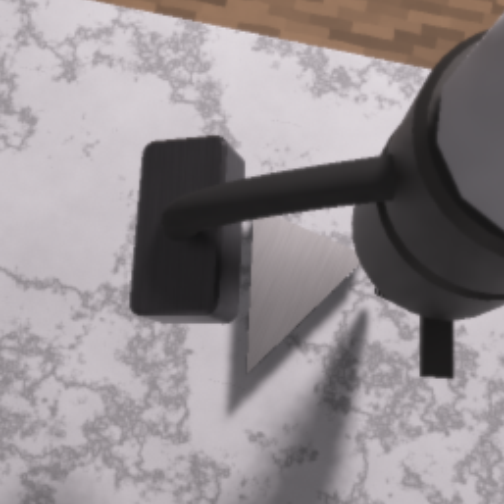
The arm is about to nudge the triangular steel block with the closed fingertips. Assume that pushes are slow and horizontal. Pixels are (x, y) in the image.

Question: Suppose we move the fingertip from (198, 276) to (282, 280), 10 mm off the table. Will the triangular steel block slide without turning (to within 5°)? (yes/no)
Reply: yes
